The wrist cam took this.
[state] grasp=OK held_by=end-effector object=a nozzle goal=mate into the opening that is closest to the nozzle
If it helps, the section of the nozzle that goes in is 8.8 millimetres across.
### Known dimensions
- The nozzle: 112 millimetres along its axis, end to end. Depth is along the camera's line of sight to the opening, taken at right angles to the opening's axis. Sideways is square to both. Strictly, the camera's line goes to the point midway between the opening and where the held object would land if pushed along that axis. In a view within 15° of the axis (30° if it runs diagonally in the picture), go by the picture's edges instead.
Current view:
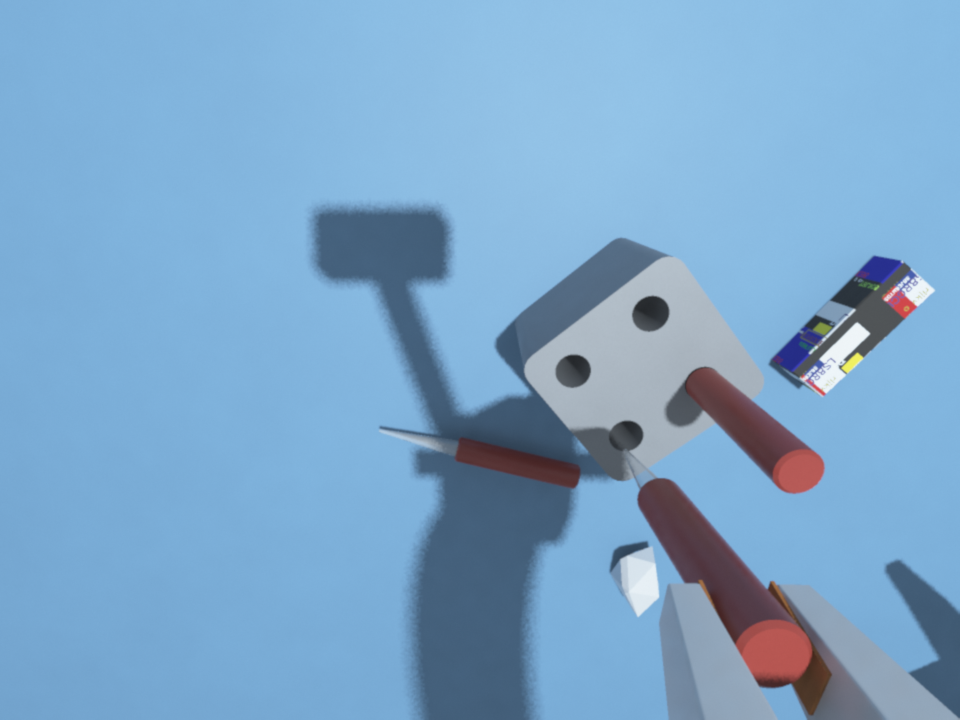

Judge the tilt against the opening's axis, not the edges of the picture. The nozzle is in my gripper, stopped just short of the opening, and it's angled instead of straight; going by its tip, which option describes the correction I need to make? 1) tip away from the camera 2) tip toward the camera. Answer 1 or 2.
2
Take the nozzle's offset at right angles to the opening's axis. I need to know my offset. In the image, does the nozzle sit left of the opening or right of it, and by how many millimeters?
Left of it, 3 mm
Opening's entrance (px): (626,436)
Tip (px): (625,451)
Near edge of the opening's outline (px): (618,422)
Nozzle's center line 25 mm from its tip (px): (642,475)
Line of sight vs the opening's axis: 30°
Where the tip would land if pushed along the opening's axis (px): (617,436)
